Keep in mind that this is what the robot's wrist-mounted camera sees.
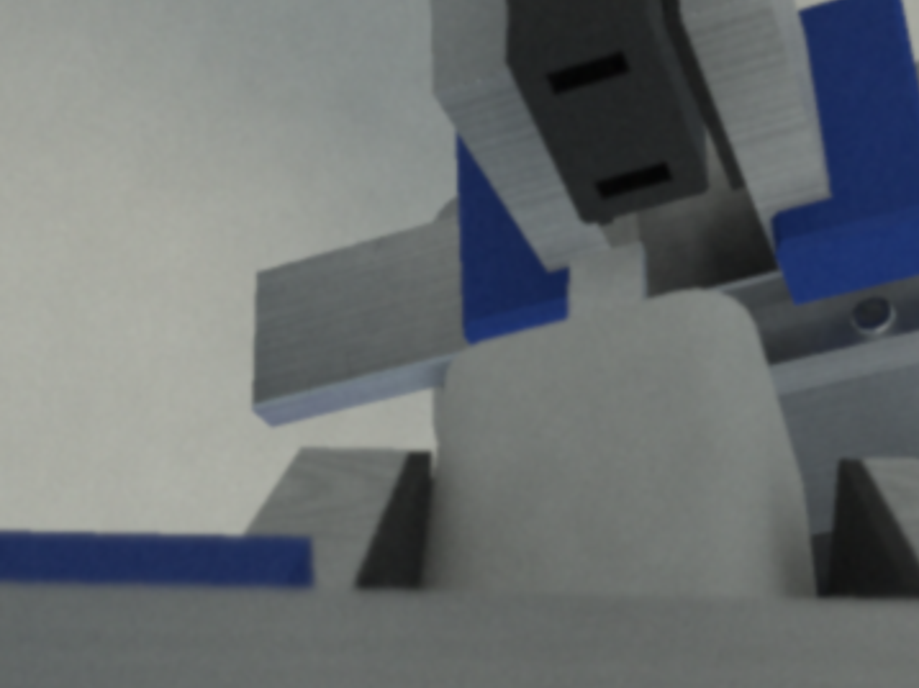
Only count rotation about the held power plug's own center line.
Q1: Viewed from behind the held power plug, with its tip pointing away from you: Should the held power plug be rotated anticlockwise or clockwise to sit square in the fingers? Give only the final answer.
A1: Clockwise
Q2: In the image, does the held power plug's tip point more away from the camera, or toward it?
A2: Away
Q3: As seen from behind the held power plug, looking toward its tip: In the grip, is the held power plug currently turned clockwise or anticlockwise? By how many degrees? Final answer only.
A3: Anticlockwise, 19°
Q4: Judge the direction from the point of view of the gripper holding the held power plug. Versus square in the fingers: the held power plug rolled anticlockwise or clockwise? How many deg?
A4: Anticlockwise, 19°
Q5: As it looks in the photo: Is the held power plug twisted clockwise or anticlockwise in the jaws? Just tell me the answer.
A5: Anticlockwise
